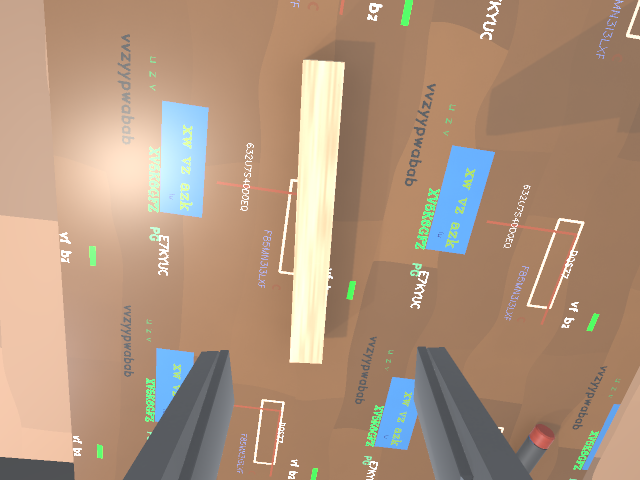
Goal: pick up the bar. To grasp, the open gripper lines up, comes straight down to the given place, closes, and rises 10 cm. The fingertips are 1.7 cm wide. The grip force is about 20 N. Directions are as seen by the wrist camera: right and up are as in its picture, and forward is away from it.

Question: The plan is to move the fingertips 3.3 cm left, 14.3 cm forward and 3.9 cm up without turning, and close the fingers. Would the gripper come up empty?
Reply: Yes.
